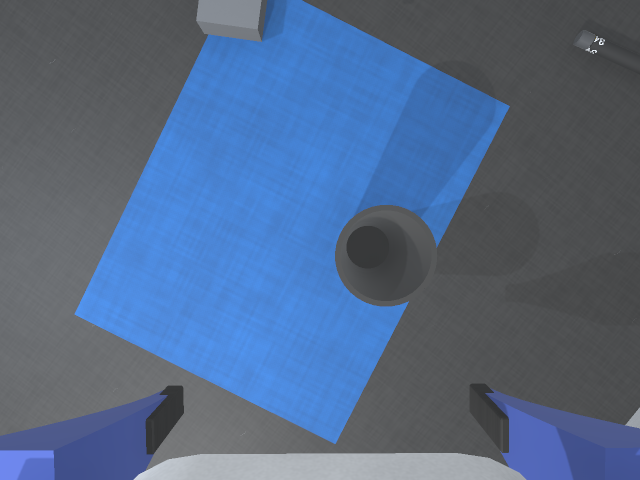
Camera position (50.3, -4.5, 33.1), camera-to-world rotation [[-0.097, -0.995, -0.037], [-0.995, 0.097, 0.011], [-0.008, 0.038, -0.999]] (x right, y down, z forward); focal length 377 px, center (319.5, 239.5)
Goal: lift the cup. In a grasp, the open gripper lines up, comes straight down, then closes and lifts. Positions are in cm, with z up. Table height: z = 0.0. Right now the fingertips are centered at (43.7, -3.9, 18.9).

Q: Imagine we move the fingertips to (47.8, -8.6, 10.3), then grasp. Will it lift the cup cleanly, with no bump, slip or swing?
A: No.
